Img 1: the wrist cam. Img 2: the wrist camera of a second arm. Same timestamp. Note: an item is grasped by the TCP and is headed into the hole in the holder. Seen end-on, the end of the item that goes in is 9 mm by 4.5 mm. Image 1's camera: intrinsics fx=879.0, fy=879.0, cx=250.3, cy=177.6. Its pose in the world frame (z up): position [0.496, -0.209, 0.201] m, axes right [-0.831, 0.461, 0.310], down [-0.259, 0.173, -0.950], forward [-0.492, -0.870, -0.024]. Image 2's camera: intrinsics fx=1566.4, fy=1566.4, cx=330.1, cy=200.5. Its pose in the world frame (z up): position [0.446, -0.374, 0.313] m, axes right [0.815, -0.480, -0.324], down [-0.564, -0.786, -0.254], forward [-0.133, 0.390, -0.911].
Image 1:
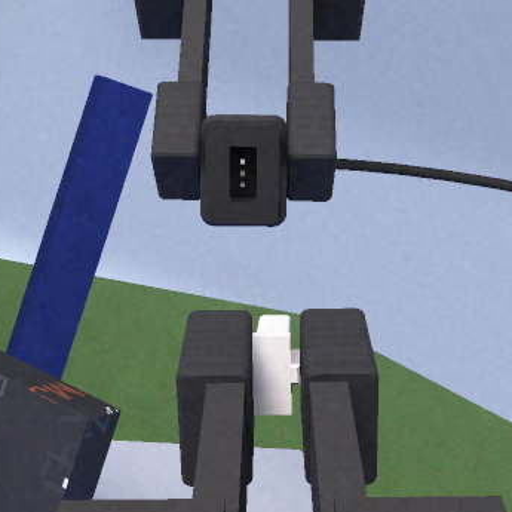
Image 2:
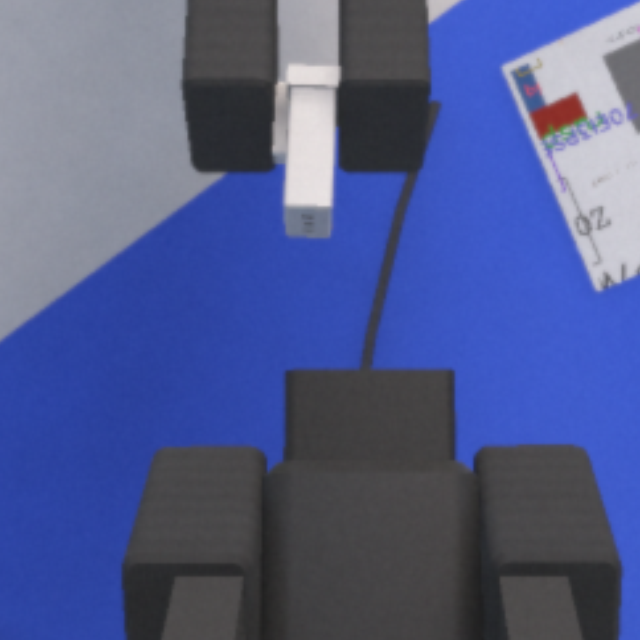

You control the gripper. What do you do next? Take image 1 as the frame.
Tilt the item's tail end 2° right, pivoting on its leading end. Move the item 6 mm left and 24 mm toward the top of the picture. Then guide it straight in.
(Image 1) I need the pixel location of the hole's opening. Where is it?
(242, 174)
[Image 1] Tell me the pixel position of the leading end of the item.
(275, 345)
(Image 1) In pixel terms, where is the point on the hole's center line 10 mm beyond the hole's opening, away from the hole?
(240, 178)
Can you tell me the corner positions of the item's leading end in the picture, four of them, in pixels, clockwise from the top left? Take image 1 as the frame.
(259, 315), (290, 315), (291, 375), (260, 375)
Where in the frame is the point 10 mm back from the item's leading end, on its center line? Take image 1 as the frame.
(273, 365)
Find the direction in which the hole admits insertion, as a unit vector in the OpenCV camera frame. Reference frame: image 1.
[0.02, -0.08, 1.00]
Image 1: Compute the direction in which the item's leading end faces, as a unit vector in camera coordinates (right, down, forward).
[0.06, -0.09, 0.99]
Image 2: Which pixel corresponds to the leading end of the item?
(307, 223)
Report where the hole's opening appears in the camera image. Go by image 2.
(369, 393)
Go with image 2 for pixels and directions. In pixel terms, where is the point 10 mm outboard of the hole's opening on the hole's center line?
(368, 269)
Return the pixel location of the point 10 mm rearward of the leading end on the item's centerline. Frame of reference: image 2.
(312, 127)
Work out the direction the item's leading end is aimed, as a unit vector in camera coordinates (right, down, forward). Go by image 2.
[-0.04, 0.94, -0.34]
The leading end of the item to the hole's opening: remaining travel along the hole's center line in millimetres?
22 mm
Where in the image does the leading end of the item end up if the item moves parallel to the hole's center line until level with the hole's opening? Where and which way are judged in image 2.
(306, 447)
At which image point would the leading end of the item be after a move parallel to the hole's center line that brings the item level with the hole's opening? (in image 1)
(275, 311)
